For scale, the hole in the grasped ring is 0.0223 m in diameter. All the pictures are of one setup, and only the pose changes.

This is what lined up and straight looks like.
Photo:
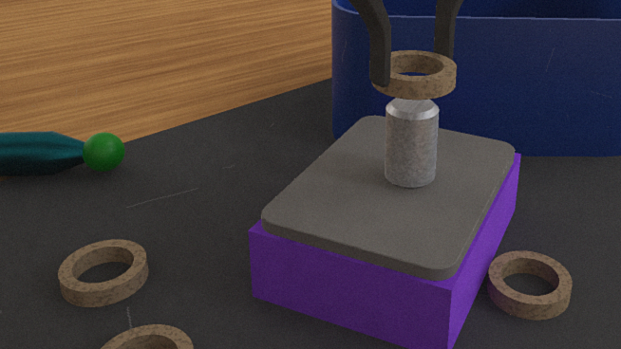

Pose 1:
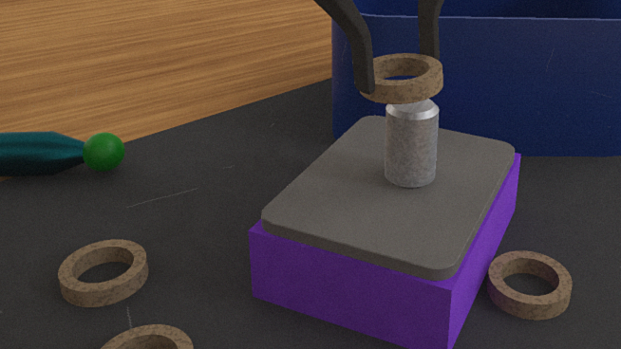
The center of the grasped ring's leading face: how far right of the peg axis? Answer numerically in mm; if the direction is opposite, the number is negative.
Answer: -4.7
